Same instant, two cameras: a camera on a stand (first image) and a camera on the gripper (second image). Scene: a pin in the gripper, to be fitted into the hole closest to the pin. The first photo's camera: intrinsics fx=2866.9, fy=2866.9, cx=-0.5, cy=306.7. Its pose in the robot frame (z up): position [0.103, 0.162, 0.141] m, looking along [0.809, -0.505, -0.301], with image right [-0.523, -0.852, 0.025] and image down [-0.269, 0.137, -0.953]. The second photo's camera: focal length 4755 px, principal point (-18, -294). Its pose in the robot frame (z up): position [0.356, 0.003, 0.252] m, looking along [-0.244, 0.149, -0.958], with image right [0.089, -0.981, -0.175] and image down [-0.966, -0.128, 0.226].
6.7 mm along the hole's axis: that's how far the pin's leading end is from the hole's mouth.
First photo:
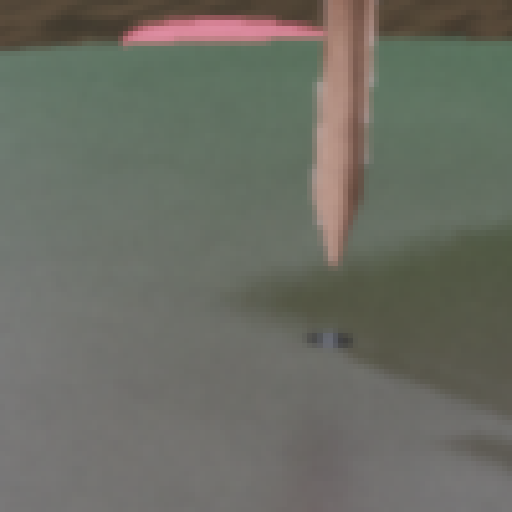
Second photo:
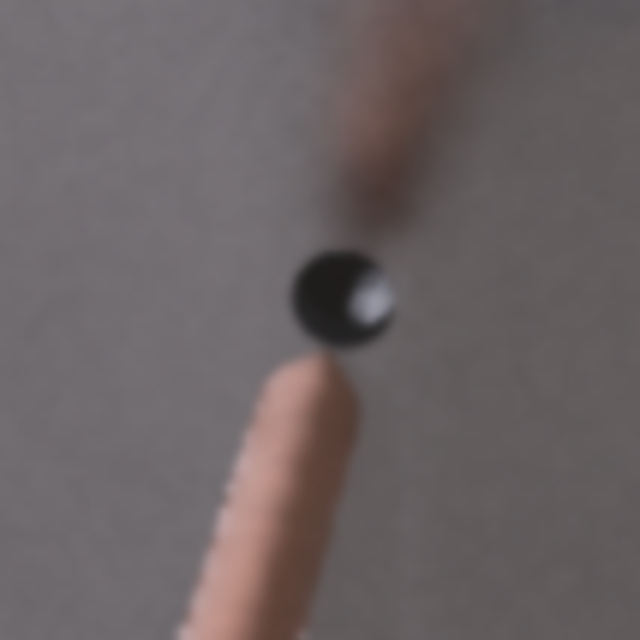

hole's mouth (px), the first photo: (329, 339)
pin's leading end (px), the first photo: (334, 264)
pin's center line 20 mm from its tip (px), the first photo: (348, 32)
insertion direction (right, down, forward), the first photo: [-0.02, 0.95, 0.30]
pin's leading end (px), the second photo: (326, 356)
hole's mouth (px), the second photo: (342, 299)
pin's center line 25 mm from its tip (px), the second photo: (251, 611)
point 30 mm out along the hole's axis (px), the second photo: (255, 593)
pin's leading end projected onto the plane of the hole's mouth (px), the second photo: (343, 298)
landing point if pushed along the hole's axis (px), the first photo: (329, 339)
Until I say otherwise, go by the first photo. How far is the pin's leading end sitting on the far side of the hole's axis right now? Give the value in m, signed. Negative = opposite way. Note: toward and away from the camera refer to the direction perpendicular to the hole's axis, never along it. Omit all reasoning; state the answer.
0.000
